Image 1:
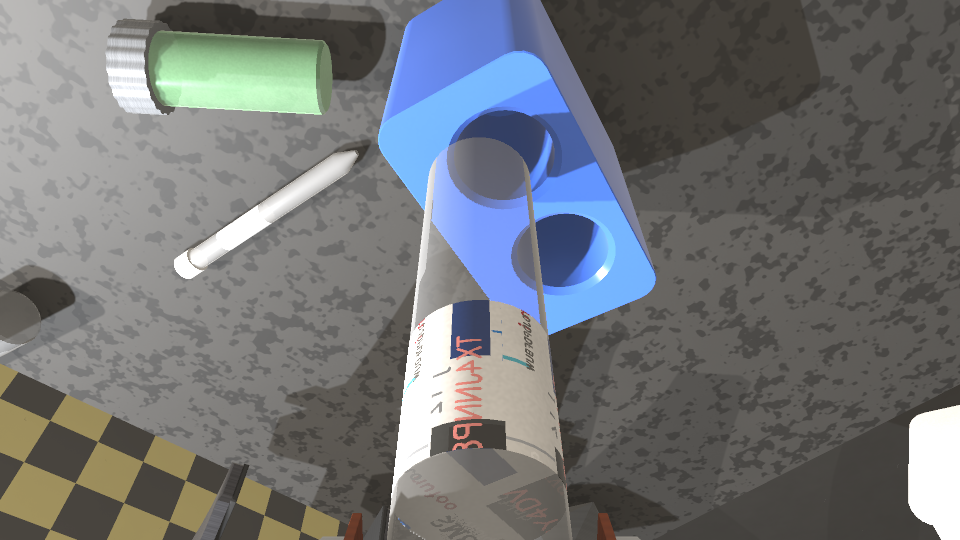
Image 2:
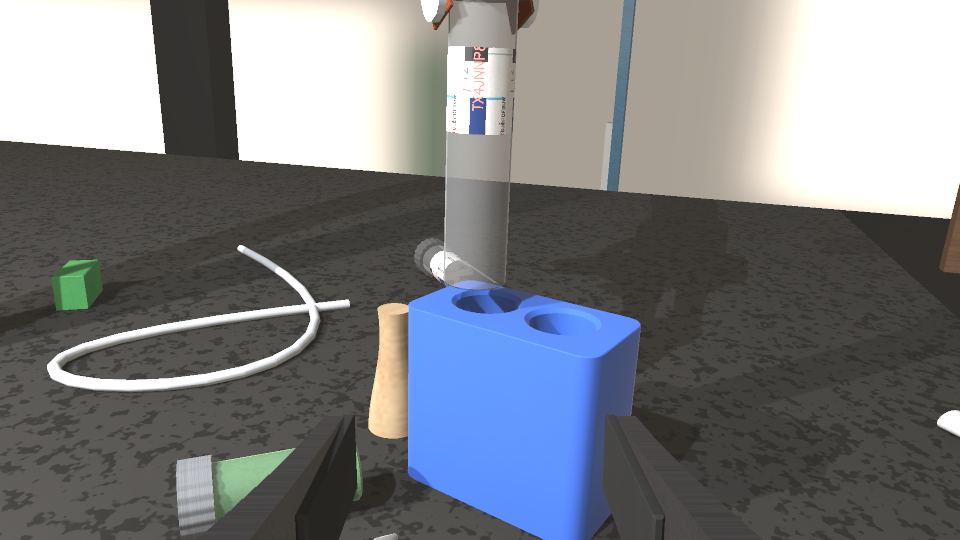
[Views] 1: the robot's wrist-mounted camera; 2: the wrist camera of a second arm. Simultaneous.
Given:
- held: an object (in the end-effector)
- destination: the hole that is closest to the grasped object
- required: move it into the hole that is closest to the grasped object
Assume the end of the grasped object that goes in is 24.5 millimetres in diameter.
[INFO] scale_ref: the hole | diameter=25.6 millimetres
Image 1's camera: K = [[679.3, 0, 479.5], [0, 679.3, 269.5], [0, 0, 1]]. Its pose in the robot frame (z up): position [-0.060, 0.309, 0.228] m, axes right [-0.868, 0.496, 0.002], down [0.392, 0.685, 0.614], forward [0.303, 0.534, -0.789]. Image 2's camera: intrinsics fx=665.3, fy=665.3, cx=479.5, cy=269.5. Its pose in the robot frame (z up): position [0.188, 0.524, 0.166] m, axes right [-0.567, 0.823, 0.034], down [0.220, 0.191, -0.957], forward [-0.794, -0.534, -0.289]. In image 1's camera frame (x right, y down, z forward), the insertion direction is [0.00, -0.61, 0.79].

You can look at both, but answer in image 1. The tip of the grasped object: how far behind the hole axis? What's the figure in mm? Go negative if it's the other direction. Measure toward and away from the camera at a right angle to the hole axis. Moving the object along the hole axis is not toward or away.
0.4
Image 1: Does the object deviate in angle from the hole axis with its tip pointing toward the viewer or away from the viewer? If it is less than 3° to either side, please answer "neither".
neither
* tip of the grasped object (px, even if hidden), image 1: [479, 181]
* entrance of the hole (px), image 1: [504, 160]
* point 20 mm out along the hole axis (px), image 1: [507, 203]
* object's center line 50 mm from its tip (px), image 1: [479, 320]
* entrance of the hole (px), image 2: [487, 301]
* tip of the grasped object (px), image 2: [474, 281]
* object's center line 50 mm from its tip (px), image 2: [478, 154]
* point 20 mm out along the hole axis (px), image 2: [489, 253]
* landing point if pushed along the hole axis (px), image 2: [473, 303]
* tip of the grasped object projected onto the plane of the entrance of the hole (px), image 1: [479, 163]
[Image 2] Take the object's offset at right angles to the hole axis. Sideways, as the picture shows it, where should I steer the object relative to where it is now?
Further right
